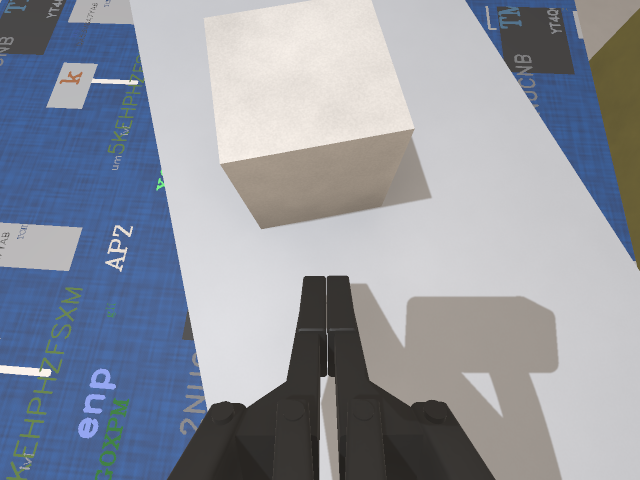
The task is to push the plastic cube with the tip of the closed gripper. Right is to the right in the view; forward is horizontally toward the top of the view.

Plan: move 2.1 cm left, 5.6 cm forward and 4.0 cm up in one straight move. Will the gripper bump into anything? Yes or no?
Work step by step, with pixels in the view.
Path of the gripper's tip: (326, 295) to (262, 115)
Height above the table: 2.1 cm to 6.2 cm
After 4.2 cm, a finger hits the plastic cube at (267, 174).
Answer: Yes
